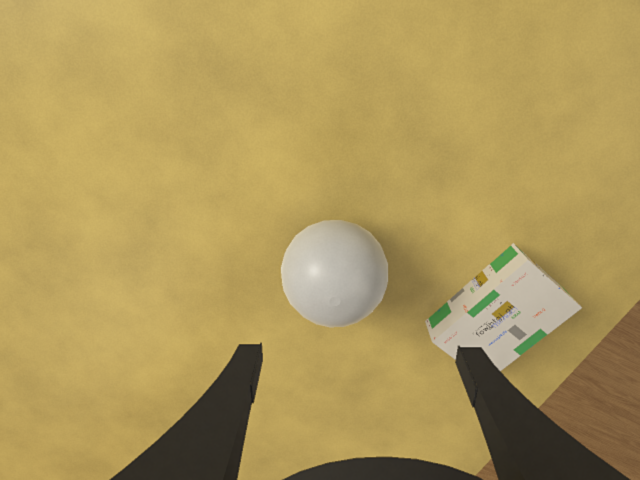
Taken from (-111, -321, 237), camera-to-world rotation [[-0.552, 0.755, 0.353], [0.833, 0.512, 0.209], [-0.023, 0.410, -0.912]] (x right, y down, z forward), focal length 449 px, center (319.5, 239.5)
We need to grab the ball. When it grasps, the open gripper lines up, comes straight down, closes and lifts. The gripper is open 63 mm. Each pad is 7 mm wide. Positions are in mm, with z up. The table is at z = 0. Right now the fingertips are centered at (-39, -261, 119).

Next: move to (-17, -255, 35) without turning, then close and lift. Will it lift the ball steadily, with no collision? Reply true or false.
true
